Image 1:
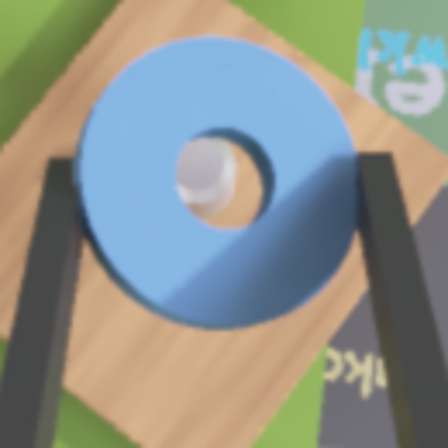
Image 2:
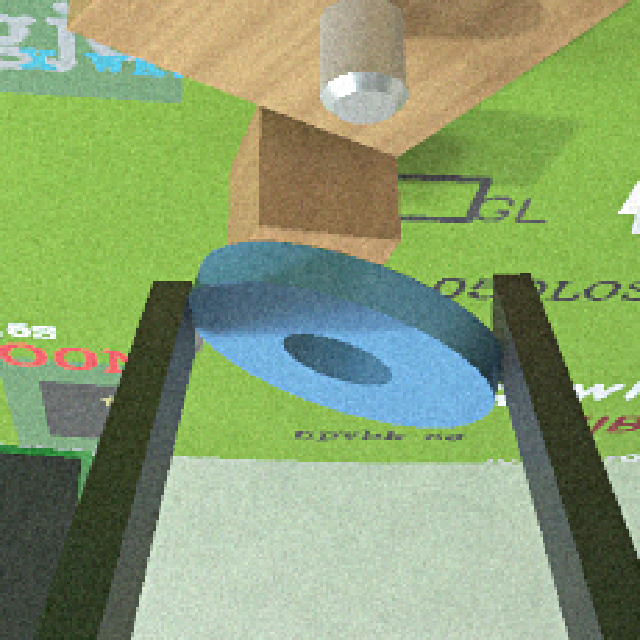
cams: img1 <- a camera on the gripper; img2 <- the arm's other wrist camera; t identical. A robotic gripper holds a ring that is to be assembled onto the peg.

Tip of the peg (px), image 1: (196, 163)
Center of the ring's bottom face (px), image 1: (213, 186)
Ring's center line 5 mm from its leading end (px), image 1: (224, 179)
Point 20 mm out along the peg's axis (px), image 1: (194, 135)
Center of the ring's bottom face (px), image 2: (351, 321)
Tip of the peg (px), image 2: (365, 107)
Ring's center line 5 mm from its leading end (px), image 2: (339, 354)
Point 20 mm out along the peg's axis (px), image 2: (369, 218)
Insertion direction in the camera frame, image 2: [-0.01, -0.79, 0.62]
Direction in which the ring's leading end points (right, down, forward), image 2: [0.32, -0.76, 0.56]
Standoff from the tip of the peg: 42.7 mm
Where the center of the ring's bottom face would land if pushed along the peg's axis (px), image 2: (344, 59)
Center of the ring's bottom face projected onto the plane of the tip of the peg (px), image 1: (215, 237)
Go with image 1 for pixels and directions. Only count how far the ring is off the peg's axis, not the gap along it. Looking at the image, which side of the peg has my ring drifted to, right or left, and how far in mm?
Right, 3.4 mm
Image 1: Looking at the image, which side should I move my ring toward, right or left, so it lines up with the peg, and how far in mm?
Left, 3.4 mm
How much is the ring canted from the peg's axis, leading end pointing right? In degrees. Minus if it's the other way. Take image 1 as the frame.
-19.3
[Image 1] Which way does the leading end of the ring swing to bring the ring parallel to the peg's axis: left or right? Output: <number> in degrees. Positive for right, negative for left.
19.3
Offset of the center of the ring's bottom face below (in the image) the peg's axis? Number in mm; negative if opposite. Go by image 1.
13.6
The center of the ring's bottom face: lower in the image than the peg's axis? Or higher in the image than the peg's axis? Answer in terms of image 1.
Lower
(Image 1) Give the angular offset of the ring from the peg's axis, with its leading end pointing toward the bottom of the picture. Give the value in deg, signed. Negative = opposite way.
1.2
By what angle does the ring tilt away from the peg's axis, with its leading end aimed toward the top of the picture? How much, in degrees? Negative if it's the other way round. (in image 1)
-1.2
